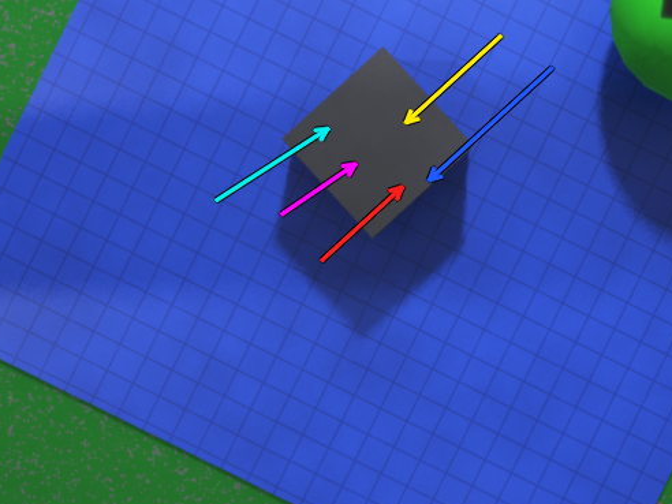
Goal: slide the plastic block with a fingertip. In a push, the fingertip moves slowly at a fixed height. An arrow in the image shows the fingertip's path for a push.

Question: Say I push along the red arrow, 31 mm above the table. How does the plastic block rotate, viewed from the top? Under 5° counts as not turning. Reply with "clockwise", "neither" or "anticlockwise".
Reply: anticlockwise
